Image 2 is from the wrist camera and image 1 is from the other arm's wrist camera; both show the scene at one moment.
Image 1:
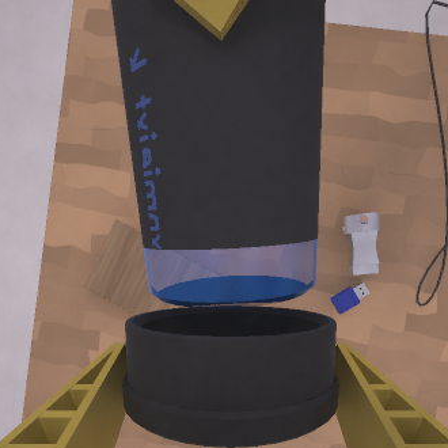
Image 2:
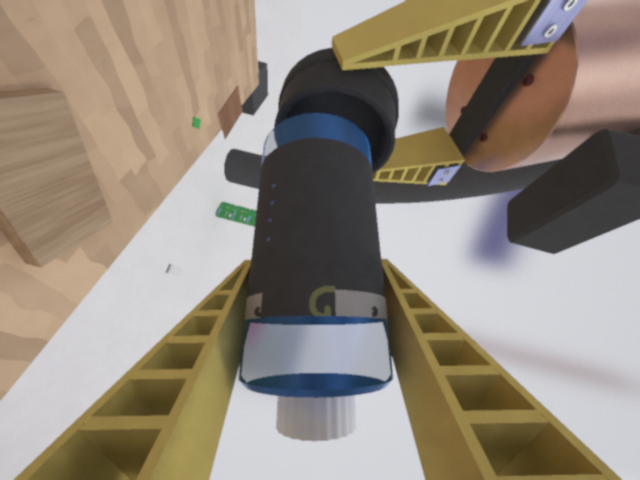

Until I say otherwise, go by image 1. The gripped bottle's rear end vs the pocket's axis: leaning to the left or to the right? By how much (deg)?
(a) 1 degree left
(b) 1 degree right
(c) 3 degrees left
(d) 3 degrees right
c
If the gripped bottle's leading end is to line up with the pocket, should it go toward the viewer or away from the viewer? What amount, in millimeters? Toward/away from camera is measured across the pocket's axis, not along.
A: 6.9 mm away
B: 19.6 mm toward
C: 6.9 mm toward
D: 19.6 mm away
C
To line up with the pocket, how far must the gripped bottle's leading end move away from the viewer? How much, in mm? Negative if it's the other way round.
-6.9
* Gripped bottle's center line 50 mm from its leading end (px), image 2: (316, 253)
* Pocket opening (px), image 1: (230, 317)
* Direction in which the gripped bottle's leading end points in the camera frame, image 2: [0.00, -0.93, 0.38]
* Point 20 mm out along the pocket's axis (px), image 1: (230, 246)
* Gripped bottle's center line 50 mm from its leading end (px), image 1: (223, 100)
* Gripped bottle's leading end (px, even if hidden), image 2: (316, 154)
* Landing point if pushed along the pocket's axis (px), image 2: (319, 142)
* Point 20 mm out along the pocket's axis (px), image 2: (327, 177)
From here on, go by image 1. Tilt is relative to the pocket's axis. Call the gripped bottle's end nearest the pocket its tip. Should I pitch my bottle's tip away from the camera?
No.
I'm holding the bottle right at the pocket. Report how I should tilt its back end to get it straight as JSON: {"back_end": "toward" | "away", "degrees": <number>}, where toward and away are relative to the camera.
{"back_end": "away", "degrees": 8}
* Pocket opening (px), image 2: (332, 145)
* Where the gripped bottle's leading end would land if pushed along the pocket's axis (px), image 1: (232, 313)
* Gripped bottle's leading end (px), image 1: (232, 288)
